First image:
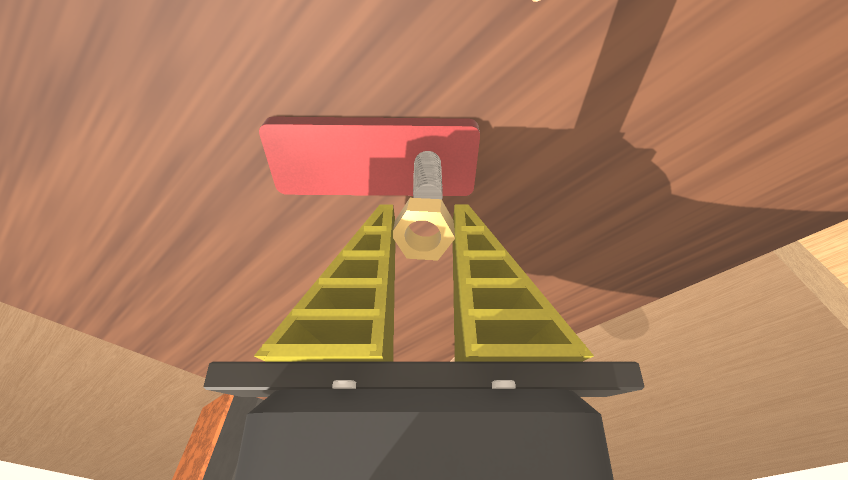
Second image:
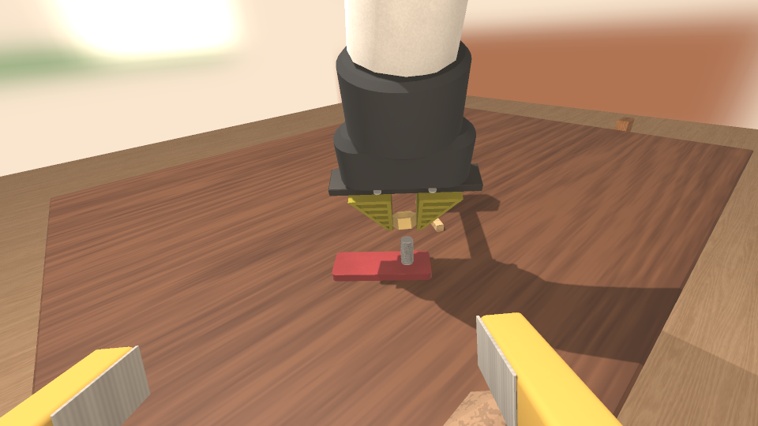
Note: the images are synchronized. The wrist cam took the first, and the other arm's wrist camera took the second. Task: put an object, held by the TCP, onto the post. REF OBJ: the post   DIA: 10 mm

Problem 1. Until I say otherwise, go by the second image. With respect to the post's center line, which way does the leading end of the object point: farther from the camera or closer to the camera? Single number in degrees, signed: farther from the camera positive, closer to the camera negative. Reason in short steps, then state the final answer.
If it were straight, the object would be seen about 58° from end-on
It's seen about 69° from end-on
Its back end leans 69 - 58 = 11° farther from the camera, so its leading end points closer to the camera
Answer: -11
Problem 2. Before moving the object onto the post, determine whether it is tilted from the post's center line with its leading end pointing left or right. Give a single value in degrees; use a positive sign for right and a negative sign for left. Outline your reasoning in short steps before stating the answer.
Leading end at (405, 225)
10 mm back along its center line: (403, 212)
If it were straight, that would be at (404, 213)
The difference has a component of 1.1 px left
At about 1.36 px/mm, that's 1.1 / 1.36 = 0.8 mm
Its back end leans asin(0.8 / 10) = 5° that way, so its leading end points right
Answer: 5
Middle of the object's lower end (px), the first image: (425, 221)
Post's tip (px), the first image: (427, 197)
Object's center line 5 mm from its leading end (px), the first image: (423, 230)
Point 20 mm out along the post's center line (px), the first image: (428, 238)
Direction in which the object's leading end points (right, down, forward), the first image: [0.08, -0.53, 0.85]
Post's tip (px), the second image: (406, 239)
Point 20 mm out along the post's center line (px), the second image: (406, 216)
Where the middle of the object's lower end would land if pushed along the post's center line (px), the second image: (405, 239)
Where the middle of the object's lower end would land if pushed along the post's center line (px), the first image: (425, 197)
